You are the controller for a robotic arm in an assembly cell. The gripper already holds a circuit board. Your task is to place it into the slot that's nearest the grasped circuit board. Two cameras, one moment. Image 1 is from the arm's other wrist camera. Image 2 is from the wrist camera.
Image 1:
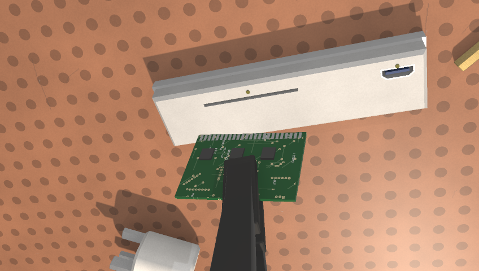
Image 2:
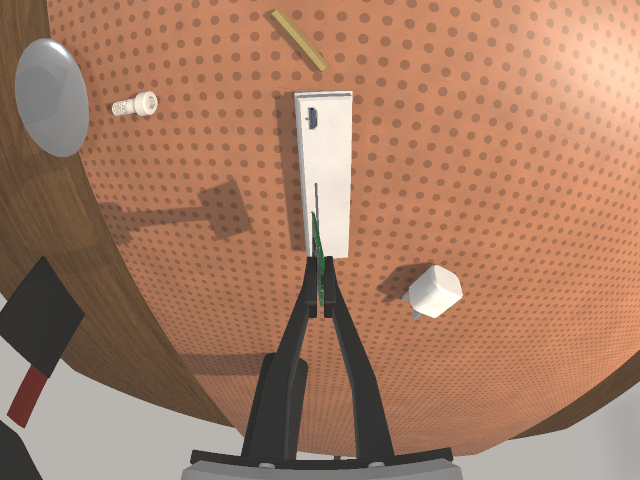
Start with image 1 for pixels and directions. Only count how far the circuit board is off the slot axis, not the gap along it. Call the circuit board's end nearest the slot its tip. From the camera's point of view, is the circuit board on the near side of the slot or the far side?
The near side.
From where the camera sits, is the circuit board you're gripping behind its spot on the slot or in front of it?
In front
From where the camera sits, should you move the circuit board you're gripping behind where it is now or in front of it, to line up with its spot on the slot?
Behind
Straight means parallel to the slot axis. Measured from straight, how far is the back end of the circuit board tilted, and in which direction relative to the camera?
7.6°, away from the camera
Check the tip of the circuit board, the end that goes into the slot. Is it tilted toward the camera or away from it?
Toward the camera
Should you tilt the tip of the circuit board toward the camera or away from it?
away
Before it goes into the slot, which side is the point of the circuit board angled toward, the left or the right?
It's angled toward the right.
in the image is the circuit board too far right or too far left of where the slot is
too far right
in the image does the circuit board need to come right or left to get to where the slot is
left
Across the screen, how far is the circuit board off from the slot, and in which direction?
3 mm to the right
